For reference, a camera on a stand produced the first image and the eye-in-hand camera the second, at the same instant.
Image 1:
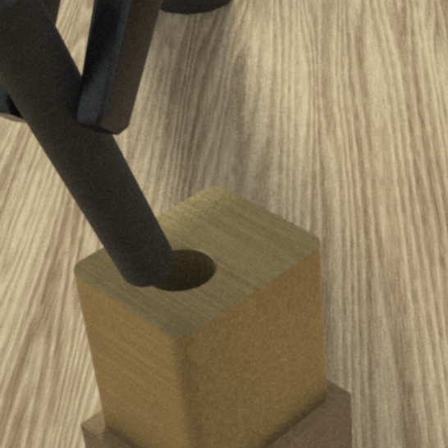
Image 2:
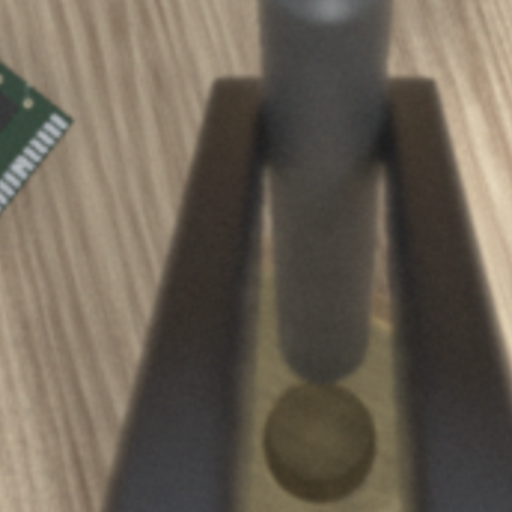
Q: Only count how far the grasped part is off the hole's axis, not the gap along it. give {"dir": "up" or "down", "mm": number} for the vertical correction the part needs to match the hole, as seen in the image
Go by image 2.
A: {"dir": "down", "mm": 10.6}

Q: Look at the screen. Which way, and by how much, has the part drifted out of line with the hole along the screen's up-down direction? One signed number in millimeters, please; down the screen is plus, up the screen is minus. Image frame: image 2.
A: -10.6 mm

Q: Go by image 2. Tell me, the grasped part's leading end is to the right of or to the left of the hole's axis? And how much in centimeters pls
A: Right, 0.04 cm

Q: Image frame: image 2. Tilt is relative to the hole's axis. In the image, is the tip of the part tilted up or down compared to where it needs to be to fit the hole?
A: down

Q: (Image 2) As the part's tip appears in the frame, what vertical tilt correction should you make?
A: Tip tilted up
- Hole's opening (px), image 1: (180, 268)
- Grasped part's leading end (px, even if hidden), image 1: (149, 265)
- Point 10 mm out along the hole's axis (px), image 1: (174, 223)
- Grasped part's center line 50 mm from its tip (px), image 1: (44, 83)
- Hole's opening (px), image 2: (319, 442)
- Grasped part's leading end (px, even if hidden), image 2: (323, 342)
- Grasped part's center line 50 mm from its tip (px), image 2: (324, 99)
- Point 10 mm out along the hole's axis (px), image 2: (319, 455)
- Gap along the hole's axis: 0.86 cm
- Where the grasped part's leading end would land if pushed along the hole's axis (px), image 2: (323, 338)
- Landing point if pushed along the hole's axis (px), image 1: (155, 304)

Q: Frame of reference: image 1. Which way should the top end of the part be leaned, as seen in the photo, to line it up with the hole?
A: Right

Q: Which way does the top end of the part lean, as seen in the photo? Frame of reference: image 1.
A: Left

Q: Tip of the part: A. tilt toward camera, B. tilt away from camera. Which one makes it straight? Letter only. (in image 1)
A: A

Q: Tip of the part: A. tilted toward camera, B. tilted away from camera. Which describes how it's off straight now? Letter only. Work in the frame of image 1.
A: B
